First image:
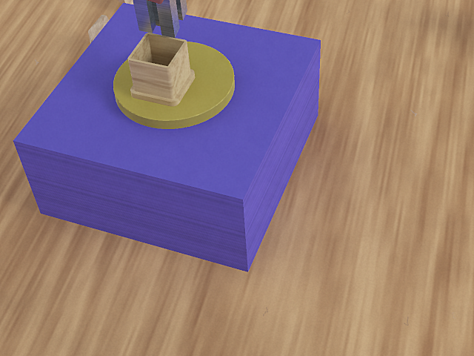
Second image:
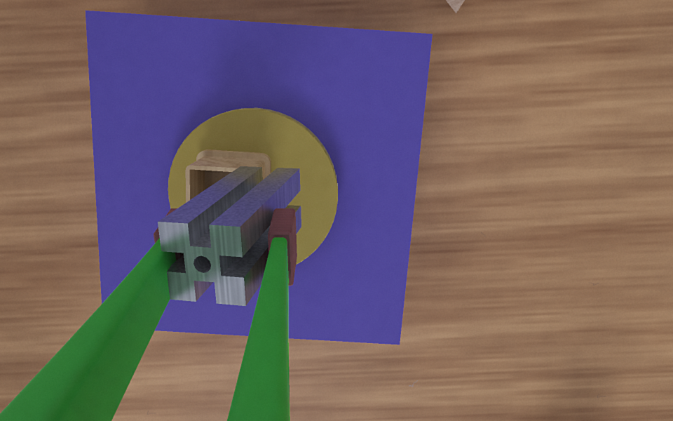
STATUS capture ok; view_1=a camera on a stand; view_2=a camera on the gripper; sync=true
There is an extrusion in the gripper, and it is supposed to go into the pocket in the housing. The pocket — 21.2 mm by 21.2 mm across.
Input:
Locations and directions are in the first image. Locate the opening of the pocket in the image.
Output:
[157, 49]
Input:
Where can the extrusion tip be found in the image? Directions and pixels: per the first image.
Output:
[163, 20]
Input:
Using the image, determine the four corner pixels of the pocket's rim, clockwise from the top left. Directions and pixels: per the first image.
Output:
[147, 34], [184, 41], [167, 66], [130, 58]
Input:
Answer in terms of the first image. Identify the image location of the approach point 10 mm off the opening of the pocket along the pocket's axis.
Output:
[155, 34]
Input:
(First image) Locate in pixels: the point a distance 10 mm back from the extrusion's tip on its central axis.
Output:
[161, 6]
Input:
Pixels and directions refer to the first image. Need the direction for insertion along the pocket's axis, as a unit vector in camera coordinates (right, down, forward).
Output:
[0.05, 0.67, 0.74]
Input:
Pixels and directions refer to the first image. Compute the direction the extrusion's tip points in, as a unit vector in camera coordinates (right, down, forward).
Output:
[0.03, 0.51, 0.86]
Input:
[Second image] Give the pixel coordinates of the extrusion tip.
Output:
[271, 196]
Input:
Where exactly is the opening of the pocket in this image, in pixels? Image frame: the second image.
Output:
[220, 201]
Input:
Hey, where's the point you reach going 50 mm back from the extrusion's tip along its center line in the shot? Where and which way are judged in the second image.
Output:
[208, 257]
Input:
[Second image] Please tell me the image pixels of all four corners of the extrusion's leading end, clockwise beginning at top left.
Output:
[240, 166], [299, 168], [301, 226], [244, 223]
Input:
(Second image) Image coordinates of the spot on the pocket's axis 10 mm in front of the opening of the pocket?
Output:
[214, 209]
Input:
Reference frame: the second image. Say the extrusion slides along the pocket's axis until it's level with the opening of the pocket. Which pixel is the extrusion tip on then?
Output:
[273, 193]
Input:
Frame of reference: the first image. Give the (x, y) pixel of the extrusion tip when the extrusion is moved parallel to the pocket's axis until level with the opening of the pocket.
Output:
[164, 28]
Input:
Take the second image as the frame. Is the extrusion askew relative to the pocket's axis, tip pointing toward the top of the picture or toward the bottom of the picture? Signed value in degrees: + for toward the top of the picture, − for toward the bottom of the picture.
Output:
4
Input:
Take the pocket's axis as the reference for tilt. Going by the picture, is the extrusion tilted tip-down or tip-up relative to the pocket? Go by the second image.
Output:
tip-up
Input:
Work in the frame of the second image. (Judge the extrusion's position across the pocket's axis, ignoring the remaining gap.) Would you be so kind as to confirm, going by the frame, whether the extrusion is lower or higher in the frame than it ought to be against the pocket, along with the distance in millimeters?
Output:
Higher, 3 mm
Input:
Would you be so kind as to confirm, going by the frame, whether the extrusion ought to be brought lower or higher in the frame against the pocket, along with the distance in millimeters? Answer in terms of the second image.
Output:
Lower, 3 mm
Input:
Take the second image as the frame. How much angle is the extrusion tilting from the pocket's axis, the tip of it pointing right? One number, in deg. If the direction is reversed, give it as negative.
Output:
10
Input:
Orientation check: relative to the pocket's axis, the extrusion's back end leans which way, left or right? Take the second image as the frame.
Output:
left
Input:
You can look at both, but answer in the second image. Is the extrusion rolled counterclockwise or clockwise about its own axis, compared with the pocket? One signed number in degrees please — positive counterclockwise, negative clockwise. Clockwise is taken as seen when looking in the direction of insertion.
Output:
4
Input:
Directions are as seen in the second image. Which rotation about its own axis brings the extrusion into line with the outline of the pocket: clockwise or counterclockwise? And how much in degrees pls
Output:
clockwise, 4°
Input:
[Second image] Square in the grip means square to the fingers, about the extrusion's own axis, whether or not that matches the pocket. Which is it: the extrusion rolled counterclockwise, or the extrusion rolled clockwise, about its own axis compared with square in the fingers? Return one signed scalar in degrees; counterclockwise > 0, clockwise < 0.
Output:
0
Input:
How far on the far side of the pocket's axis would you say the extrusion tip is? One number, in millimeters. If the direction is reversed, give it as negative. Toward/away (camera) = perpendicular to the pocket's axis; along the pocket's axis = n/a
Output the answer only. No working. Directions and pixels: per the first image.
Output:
17
